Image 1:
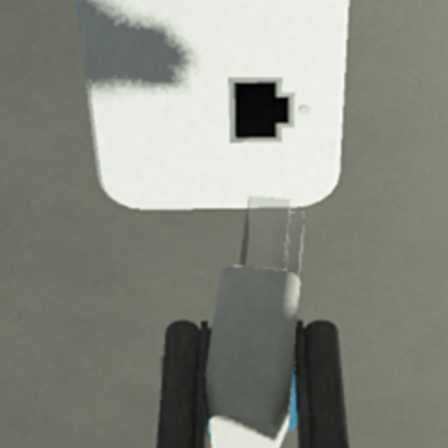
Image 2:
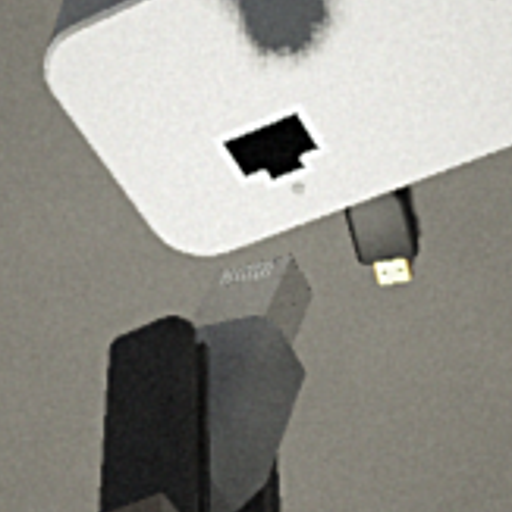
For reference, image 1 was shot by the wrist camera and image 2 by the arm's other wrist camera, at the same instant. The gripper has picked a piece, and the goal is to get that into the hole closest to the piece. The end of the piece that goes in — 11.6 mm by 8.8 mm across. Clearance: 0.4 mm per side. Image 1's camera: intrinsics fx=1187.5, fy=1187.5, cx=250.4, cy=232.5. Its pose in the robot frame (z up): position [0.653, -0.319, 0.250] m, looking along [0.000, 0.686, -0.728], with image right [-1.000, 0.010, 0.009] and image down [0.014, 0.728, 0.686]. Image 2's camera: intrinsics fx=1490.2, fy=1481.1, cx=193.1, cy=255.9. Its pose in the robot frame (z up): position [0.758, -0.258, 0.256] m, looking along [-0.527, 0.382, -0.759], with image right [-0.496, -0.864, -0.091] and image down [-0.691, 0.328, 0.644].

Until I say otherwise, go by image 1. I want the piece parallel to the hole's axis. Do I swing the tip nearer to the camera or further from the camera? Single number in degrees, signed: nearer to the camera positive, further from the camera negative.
-11

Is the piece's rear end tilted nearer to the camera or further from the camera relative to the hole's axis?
Further

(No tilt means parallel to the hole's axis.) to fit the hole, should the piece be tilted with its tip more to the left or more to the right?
left

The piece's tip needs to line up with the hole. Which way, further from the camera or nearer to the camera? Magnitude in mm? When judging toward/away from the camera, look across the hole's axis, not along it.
Nearer, 0.3 mm

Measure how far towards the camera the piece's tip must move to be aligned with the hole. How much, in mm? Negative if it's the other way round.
0.3
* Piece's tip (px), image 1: (269,218)
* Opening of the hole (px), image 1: (255,110)
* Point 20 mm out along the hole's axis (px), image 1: (257,185)
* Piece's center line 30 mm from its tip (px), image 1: (249,385)
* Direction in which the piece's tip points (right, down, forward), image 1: [0.10, -0.81, 0.58]
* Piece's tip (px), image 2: (264,281)
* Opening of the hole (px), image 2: (270,145)
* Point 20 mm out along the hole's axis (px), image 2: (262,233)
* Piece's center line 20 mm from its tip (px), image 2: (217,385)
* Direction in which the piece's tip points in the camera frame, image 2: [0.31, -0.61, 0.73]
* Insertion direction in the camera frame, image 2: [0.09, -0.64, 0.76]
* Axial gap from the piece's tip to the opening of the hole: 27.7 mm
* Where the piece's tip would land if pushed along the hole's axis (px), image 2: (274,155)
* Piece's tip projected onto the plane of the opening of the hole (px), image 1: (266,111)
